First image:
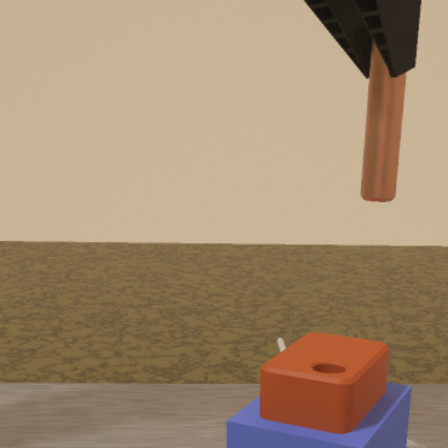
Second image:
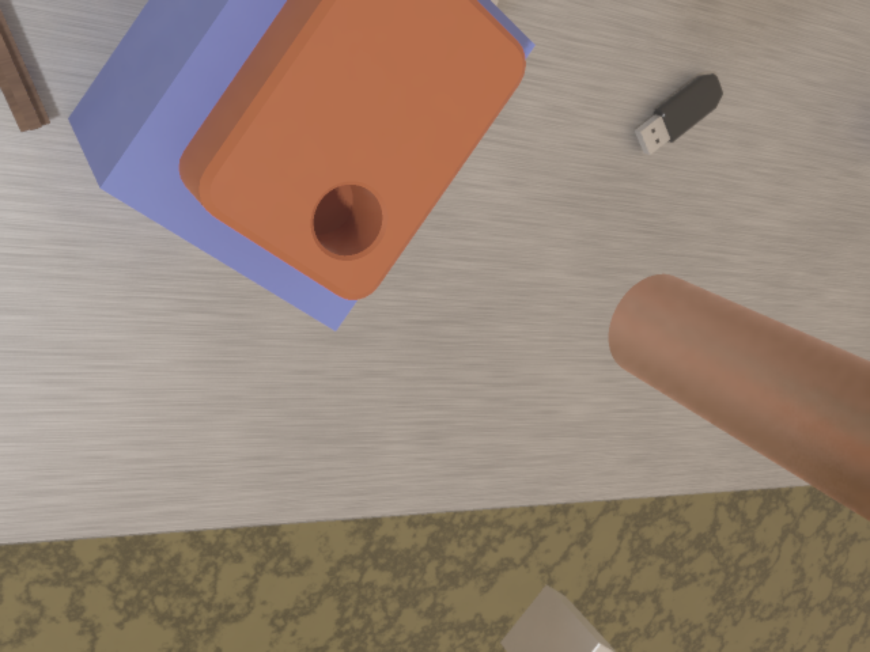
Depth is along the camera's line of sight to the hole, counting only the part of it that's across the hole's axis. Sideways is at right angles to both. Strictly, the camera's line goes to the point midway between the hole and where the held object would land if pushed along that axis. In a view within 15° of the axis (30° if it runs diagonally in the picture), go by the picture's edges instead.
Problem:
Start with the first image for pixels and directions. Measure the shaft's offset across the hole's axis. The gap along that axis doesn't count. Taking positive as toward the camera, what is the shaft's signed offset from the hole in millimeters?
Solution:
-7.8 mm

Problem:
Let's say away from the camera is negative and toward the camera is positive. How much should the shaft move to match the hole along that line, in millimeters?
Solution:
+7.8 mm

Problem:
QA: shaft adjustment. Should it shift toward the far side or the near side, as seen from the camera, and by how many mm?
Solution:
Near side, 7.8 mm

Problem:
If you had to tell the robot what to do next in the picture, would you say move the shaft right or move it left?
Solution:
I'd say move it left.

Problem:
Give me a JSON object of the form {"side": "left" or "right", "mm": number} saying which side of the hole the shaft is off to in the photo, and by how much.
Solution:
{"side": "right", "mm": 16.4}

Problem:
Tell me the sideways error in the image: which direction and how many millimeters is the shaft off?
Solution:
Right, 16.4 mm
